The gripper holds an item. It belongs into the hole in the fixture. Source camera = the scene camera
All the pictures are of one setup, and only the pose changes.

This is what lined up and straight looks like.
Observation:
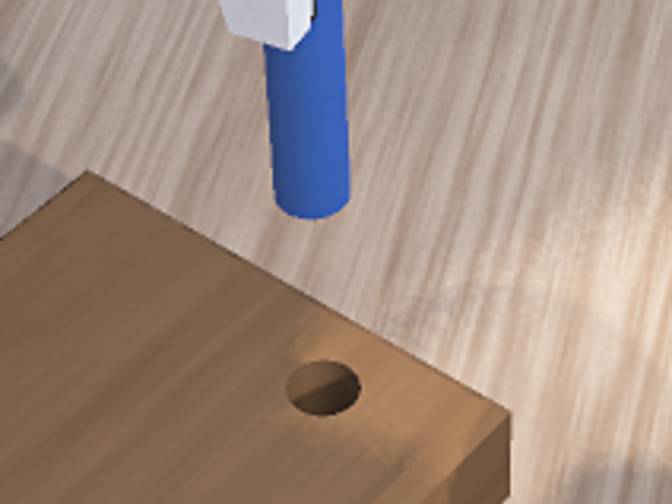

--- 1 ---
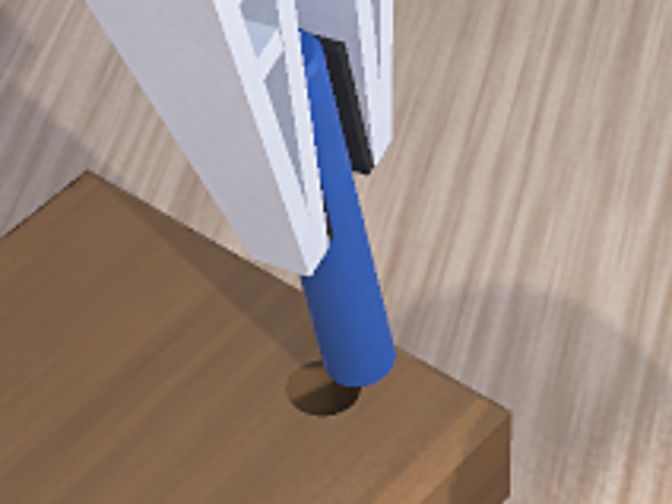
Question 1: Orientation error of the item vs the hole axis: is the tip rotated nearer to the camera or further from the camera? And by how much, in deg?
7 degrees further

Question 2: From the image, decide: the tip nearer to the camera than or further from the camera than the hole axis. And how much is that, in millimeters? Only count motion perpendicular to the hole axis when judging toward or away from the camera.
0 mm
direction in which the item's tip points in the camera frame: [0.21, 0.69, 0.69]
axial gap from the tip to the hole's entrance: 3 mm

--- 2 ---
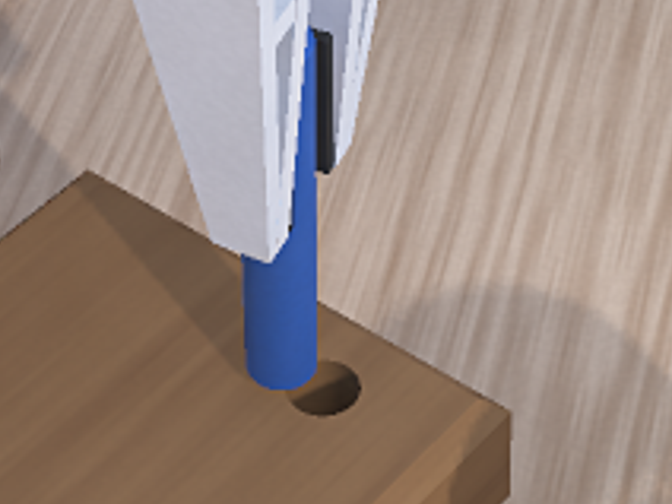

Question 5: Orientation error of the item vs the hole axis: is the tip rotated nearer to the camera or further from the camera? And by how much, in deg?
4 degrees further

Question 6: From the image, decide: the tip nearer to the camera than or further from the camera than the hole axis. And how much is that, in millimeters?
2 mm further
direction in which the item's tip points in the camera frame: [0.05, 0.74, 0.67]
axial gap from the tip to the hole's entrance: 1 mm

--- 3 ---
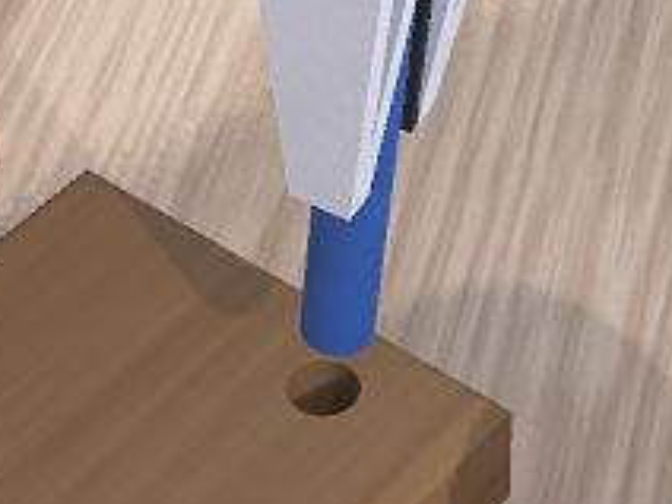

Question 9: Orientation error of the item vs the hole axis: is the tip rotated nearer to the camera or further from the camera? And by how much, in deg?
4 degrees further

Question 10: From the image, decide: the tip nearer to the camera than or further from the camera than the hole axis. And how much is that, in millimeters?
2 mm nearer
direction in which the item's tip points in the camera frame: [-0.02, 0.74, 0.67]
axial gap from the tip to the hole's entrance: 9 mm

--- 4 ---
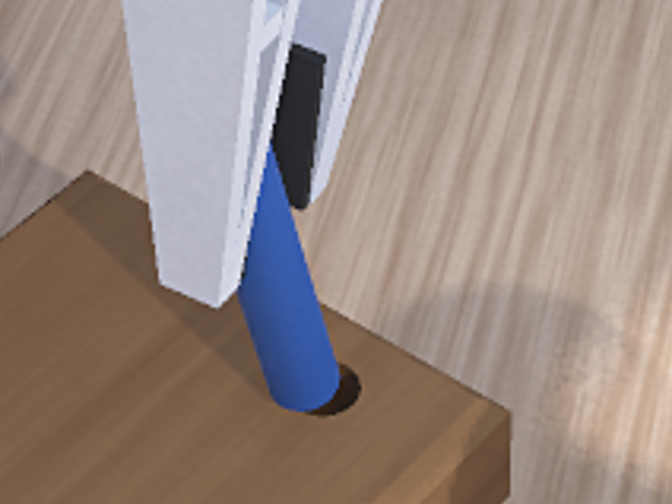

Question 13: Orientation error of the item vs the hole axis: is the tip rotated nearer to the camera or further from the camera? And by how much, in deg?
5 degrees further

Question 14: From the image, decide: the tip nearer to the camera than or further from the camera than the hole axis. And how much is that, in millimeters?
1 mm nearer
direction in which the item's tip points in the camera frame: [0.23, 0.71, 0.67]
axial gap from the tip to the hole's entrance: 1 mm

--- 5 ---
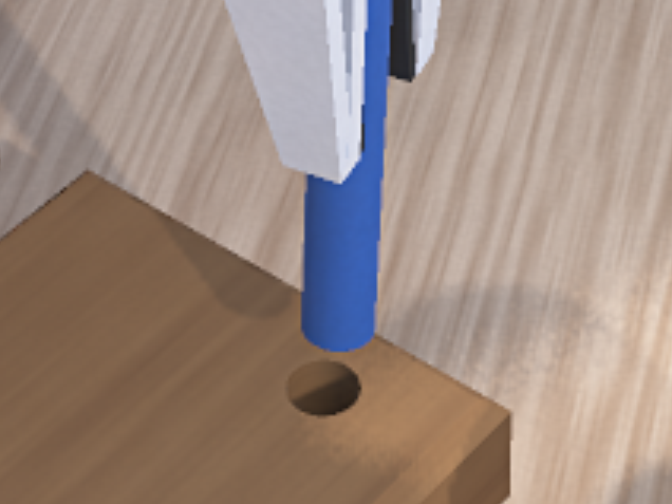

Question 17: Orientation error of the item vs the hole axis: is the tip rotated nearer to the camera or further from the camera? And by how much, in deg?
6 degrees nearer

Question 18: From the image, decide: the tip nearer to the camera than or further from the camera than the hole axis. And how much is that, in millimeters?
1 mm nearer
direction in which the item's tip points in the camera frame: [0.01, 0.85, 0.53]
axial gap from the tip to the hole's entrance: 7 mm

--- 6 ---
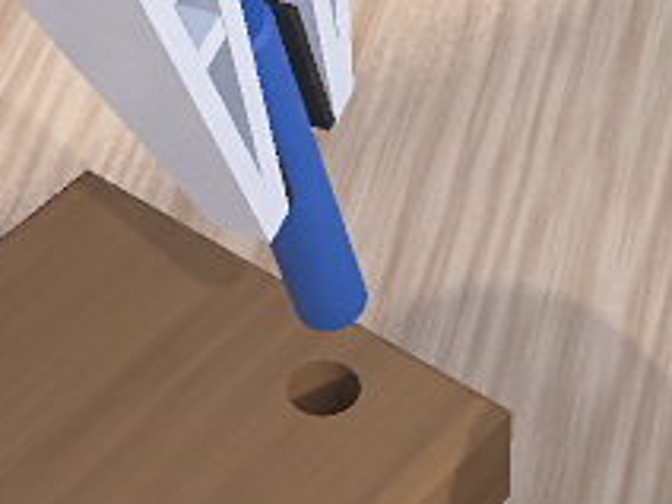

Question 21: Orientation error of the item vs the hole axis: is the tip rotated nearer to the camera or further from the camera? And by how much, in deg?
13 degrees further

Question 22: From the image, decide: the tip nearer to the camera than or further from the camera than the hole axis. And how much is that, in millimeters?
1 mm nearer
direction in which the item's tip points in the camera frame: [0.24, 0.61, 0.75]
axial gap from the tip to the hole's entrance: 11 mm

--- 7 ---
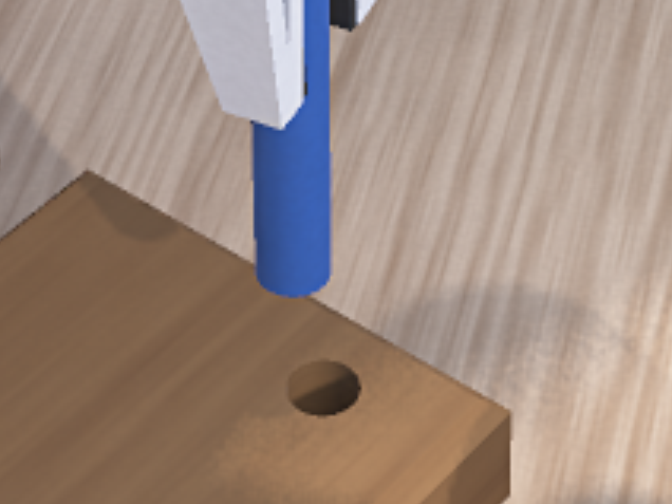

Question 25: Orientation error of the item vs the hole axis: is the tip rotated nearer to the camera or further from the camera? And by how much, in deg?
4 degrees nearer

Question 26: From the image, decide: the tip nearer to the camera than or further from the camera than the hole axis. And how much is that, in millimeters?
1 mm nearer
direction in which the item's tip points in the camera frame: [0.05, 0.82, 0.57]
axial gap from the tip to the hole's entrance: 14 mm
